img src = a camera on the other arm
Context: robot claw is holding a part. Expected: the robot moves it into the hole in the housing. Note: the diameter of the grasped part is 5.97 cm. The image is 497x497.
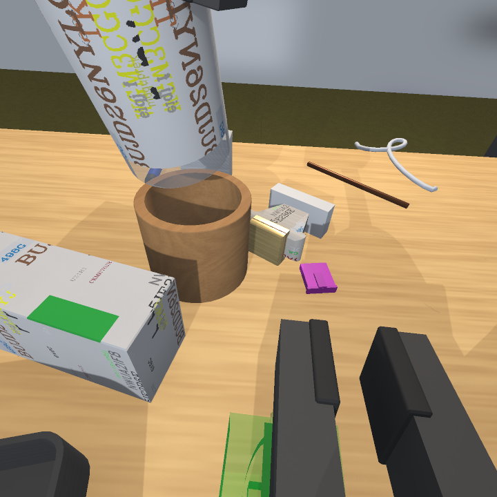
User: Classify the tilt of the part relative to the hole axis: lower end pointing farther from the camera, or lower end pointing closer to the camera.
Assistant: Farther

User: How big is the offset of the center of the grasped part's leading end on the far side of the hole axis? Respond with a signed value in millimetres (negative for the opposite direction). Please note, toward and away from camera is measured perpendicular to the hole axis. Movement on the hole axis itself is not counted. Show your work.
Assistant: Lower end at (179, 151), hole at (194, 195)
Gap along the axis ≈ 28.6 mm
Pushed straight in, it lands at (184, 193)
Its miss has a component of 3.0 px farther from the camera
Scale that way ≈ 0.83 px/mm
Offset = 3.0 / 0.83 = 3.6 mm
Final answer: 3.6

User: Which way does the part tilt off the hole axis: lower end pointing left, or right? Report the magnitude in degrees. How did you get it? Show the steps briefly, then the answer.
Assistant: Lower end at (179, 151)
50 mm back along its center line: (149, 62)
If it were straight, that would be at (167, 49)
The difference has a component of 18.8 px left
At about 2.27 px/mm, that's 18.8 / 2.27 = 8.3 mm
Its top leans asin(8.3 / 50) = 10° that way, so its lower end points right
Final answer: 10° right

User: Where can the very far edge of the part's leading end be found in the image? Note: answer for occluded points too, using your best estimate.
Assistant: (175, 122)

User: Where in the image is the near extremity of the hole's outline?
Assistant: (197, 225)

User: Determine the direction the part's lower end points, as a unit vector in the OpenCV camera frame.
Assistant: [0.06, 0.50, 0.87]

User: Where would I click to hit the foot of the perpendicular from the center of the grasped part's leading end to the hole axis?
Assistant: (190, 153)
